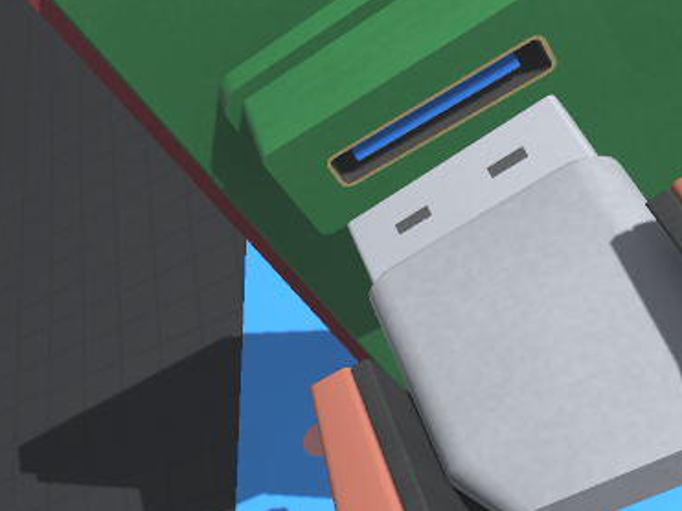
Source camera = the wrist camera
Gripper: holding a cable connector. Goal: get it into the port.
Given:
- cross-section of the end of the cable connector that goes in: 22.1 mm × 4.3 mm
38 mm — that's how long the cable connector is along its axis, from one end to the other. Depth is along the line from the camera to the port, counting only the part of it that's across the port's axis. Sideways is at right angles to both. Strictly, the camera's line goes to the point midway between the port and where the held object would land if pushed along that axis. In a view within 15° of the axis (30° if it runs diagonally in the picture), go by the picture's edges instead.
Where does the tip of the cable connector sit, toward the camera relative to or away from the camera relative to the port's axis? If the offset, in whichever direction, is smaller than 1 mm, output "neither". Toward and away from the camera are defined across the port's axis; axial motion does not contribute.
neither
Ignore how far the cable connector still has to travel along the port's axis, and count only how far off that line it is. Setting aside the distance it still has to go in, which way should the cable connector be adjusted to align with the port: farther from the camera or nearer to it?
Nearer
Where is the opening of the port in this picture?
(436, 116)
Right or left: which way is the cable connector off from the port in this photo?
It's off to the left.
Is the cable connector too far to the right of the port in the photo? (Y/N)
N
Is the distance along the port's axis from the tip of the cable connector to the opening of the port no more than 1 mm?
no
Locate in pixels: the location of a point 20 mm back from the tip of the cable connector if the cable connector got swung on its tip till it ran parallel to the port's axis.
(529, 309)
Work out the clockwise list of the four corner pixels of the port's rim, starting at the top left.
(328, 161), (538, 36), (553, 66), (347, 186)
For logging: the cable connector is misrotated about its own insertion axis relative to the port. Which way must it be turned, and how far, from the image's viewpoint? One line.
clockwise 6 degrees
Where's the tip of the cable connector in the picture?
(451, 171)
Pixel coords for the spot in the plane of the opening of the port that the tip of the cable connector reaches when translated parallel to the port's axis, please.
(426, 127)
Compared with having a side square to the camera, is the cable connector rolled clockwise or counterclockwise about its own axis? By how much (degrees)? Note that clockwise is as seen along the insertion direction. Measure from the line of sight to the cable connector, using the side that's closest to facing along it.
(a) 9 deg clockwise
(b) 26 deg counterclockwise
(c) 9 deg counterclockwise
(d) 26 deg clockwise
c
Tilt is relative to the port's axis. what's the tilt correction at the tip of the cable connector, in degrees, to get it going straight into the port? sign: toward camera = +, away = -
-4°
